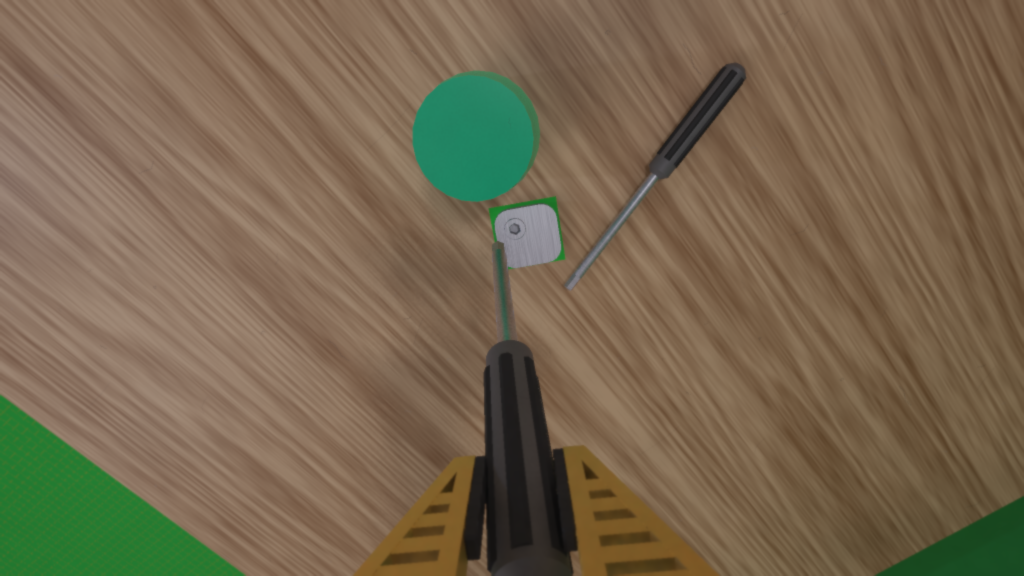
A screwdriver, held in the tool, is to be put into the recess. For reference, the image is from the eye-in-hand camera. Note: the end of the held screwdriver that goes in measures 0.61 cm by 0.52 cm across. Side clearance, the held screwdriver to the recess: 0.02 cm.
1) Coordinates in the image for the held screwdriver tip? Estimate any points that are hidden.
(498, 246)

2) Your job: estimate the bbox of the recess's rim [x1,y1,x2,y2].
[509, 223, 520, 234]

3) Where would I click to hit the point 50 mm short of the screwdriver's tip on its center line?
(503, 300)

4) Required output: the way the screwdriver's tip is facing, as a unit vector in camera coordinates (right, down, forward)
[-0.06, -0.45, 0.89]

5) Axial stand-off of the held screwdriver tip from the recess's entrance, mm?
Hard to tell when looking along the axis: about 64 to 93 mm. A look from the side would help.

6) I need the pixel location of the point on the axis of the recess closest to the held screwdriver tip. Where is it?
(516, 252)

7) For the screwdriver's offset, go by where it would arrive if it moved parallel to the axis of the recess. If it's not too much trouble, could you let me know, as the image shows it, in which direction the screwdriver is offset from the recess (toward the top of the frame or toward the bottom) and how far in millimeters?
Toward the top of the frame, 2.4 mm

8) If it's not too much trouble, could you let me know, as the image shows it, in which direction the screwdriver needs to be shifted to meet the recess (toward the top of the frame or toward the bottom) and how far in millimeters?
Toward the bottom of the frame, 2.4 mm

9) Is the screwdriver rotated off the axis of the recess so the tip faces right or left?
Left

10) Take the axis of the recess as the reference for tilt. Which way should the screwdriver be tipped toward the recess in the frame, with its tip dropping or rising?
dropping
